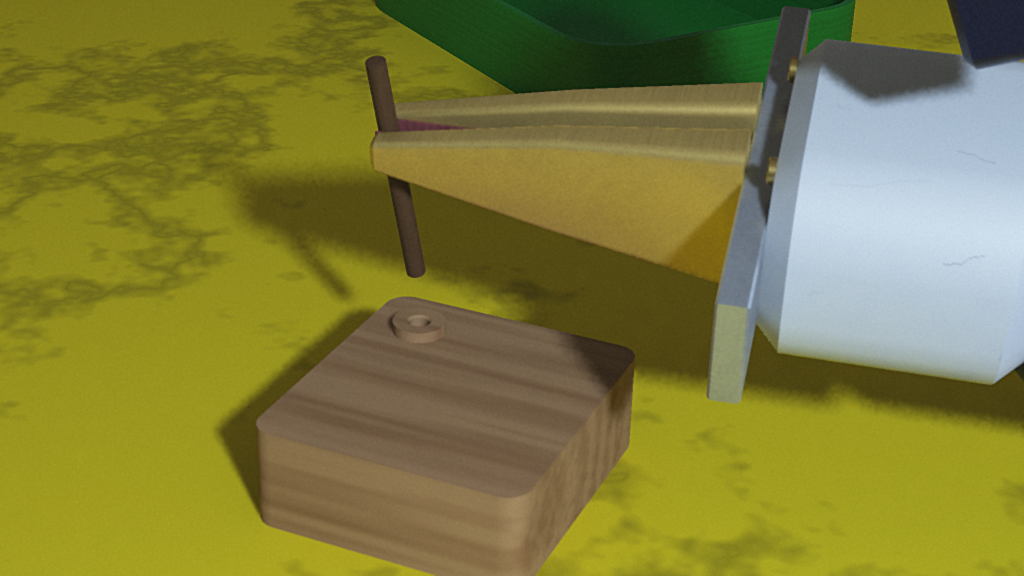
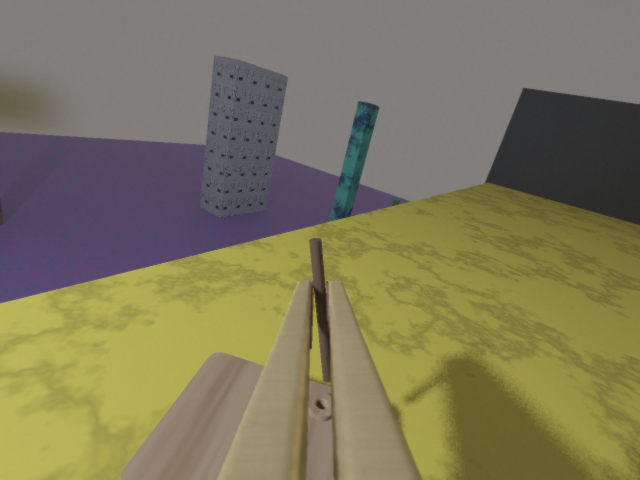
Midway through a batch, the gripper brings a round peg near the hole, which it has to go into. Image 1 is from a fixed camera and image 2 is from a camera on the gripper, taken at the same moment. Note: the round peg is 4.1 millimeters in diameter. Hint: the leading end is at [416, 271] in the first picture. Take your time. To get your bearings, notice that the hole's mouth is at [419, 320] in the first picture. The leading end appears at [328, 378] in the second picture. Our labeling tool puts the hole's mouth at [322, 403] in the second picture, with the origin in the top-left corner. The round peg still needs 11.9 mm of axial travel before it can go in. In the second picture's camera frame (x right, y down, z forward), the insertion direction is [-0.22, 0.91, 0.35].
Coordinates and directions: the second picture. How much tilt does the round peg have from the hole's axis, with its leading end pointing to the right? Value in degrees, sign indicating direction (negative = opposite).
+18
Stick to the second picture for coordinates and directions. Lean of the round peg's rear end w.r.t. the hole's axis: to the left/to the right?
left
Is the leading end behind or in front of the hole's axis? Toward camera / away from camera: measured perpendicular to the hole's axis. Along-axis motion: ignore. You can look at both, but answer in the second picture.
behind
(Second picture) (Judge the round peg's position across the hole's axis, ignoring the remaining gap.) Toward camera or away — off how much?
1 mm away from the camera.
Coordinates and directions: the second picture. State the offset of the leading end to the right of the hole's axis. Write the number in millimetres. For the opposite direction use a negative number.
0
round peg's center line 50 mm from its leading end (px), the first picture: [379, 82]
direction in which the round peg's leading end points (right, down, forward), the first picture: [0.10, 0.72, 0.68]
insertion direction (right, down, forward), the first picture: [-0.03, 0.89, 0.46]
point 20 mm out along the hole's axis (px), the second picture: [333, 363]
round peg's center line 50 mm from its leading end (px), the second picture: [316, 253]
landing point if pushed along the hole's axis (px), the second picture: [321, 402]
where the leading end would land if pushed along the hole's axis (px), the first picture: [415, 320]
